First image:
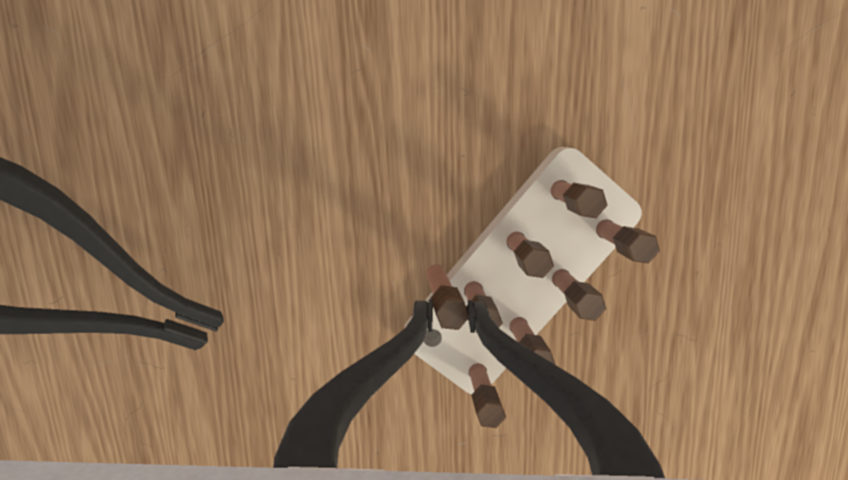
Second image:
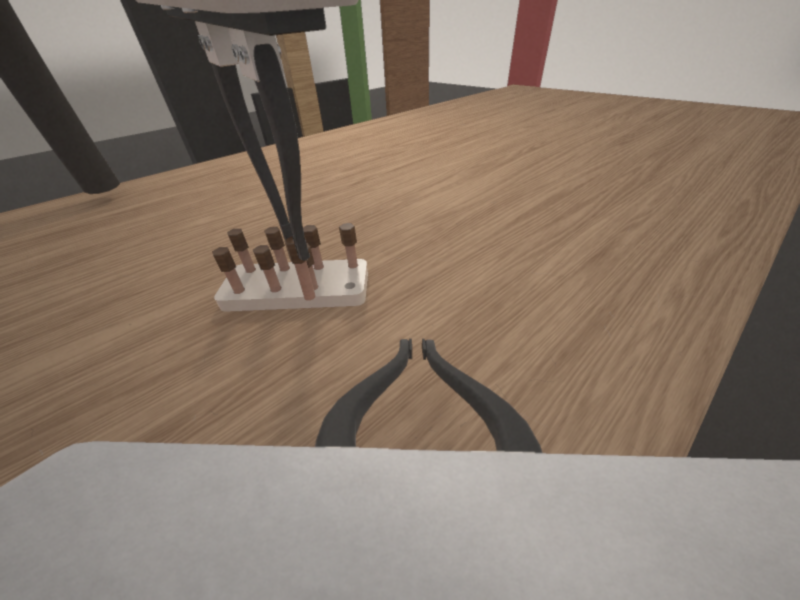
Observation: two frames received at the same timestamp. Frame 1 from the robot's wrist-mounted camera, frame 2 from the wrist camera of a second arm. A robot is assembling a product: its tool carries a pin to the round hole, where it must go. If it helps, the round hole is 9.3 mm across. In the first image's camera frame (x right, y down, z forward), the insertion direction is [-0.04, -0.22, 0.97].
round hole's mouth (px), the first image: (432, 338)
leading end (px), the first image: (435, 273)
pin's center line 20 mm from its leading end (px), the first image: (441, 288)
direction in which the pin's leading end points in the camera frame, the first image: [-0.11, -0.25, 0.96]
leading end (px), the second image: (309, 297)
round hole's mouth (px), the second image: (349, 285)
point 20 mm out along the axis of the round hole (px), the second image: (346, 265)
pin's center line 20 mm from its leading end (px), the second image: (303, 275)
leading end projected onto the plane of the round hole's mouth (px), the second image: (312, 304)
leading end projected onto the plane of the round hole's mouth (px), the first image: (434, 268)
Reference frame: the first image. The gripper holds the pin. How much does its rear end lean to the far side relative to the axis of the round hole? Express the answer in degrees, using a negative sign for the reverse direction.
+2
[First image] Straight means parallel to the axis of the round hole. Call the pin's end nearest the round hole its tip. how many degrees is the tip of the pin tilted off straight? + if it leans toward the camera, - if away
+2°
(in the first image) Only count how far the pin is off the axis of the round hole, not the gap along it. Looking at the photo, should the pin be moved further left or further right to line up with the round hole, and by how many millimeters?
Further left, 7.0 mm
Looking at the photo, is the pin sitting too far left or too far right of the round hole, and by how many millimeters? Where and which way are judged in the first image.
Too far right, 7.0 mm
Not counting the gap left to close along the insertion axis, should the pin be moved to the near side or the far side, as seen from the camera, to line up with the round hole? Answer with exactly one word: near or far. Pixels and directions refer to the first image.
far
